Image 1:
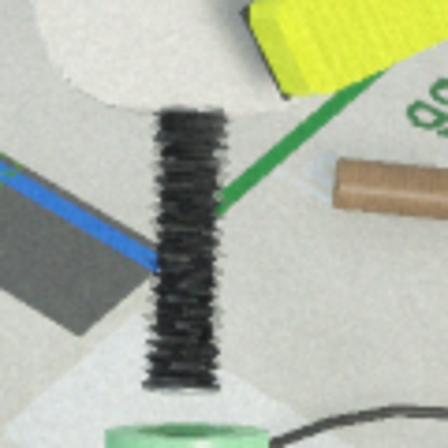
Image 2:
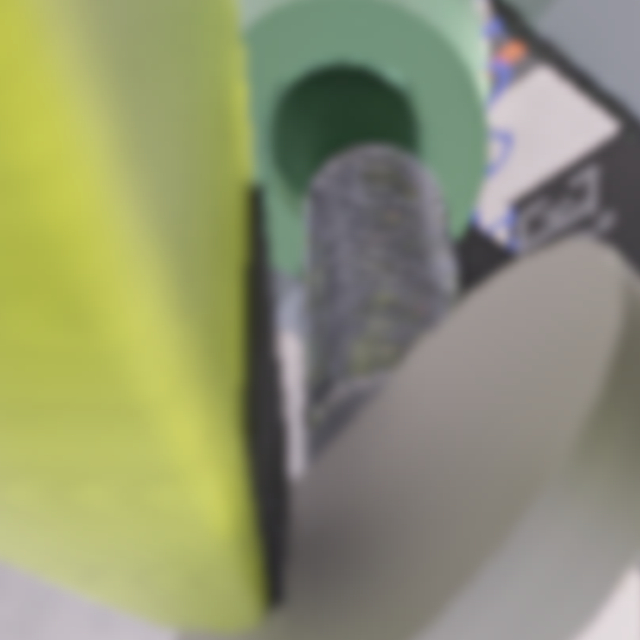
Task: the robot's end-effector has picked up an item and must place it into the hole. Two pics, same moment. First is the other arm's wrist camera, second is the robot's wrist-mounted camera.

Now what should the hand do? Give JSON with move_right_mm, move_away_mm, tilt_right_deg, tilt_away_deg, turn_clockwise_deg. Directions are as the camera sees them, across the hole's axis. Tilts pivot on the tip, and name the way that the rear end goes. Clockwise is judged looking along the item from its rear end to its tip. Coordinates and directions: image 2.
{"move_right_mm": -1.8, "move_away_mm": -2.1, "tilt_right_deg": -1, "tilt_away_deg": 2, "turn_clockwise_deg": 0}
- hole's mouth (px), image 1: (186, 430)
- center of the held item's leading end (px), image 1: (181, 390)
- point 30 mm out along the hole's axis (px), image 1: (186, 117)
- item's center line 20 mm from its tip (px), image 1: (189, 179)
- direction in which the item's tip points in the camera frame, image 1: [-0.04, 1.00, 0.07]
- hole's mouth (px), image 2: (345, 146)
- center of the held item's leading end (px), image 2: (376, 217)
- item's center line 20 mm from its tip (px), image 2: (384, 390)
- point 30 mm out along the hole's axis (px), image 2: (335, 423)
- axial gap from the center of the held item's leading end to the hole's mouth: 4 mm
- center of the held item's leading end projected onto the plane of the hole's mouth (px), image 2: (376, 185)
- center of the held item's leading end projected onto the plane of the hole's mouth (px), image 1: (181, 433)
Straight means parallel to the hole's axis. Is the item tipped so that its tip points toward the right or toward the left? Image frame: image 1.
Its tip points toward the left.
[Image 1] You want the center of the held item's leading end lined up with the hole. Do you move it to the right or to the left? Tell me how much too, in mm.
1 mm right
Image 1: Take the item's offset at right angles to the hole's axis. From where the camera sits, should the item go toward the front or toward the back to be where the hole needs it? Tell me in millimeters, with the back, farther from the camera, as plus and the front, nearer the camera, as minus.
+3 mm
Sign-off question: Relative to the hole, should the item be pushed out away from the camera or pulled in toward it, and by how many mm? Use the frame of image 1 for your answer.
Out away from the camera, 3 mm
